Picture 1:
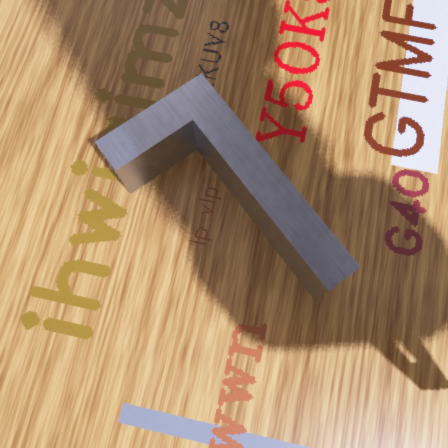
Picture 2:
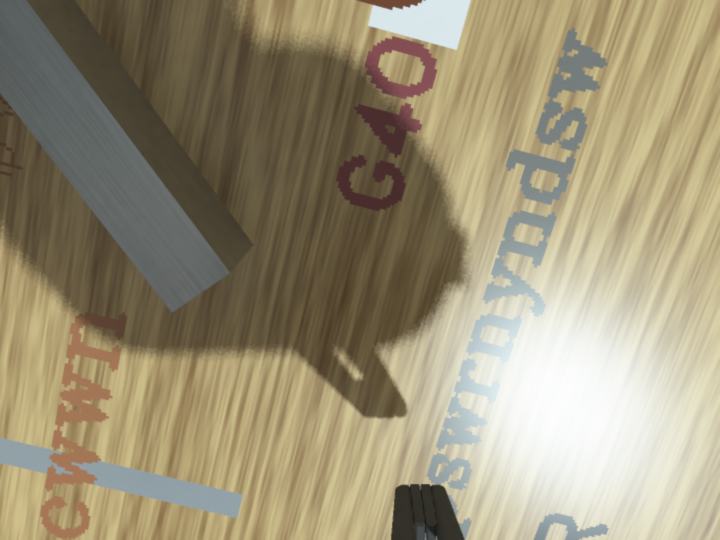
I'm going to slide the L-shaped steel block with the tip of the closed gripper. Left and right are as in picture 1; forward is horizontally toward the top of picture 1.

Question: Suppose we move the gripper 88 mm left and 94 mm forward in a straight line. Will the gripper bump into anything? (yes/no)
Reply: yes
